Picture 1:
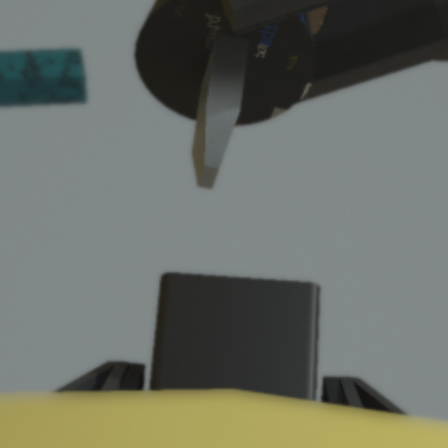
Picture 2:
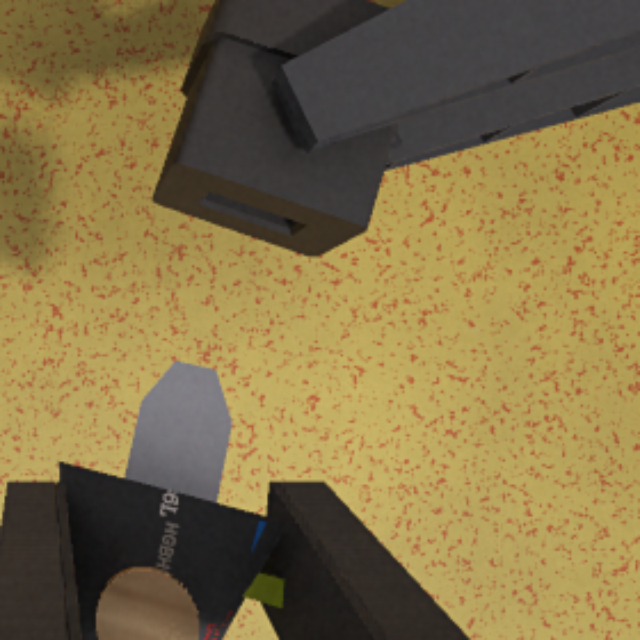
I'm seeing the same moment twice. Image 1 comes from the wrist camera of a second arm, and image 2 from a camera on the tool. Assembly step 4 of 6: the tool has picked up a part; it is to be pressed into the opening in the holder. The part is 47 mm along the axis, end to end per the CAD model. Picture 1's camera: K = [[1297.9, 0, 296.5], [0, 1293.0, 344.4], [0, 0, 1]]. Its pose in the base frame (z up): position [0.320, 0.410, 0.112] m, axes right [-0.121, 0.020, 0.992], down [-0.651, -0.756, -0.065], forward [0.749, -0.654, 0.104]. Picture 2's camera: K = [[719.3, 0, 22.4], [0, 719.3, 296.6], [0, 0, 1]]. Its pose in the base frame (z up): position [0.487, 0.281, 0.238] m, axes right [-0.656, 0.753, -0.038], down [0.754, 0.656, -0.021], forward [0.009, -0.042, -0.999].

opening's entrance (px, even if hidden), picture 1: [237, 332]
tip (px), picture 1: [208, 177]
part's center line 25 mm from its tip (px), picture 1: [228, 36]
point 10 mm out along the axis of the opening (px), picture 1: [241, 270]
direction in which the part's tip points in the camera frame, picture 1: [-0.10, 0.92, -0.39]
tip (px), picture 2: [195, 366]
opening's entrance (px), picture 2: [250, 214]
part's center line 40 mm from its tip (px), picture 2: [141, 622]
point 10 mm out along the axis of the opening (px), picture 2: [231, 271]
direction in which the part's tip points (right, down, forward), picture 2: [0.25, -0.95, 0.21]
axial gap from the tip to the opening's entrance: 25 mm
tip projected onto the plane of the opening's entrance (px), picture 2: [241, 224]
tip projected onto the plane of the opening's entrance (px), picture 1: [195, 328]

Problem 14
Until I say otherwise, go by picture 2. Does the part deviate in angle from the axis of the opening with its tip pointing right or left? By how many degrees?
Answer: left, 6°

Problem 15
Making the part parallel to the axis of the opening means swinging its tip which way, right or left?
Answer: right

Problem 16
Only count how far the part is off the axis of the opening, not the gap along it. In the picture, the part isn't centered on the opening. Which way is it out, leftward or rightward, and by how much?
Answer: Leftward, 1 mm

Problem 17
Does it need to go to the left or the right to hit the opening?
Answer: right

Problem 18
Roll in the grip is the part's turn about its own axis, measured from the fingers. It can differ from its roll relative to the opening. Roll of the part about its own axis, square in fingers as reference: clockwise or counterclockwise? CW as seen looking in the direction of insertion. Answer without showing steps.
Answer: counterclockwise

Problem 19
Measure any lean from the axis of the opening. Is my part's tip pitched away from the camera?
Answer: Yes.

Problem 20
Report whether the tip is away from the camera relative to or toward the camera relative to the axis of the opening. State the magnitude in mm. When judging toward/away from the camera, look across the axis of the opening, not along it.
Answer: away, 6 mm

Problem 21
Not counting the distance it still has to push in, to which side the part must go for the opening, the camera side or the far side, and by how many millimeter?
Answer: To the camera side, 6 mm.

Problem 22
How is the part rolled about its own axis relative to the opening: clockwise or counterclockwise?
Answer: counterclockwise
